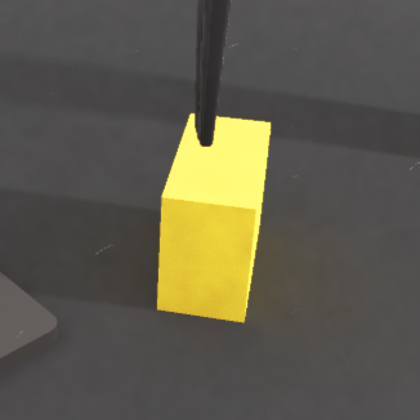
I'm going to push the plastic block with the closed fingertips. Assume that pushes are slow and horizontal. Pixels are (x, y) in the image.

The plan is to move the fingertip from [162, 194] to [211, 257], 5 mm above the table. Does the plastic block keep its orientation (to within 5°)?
No.
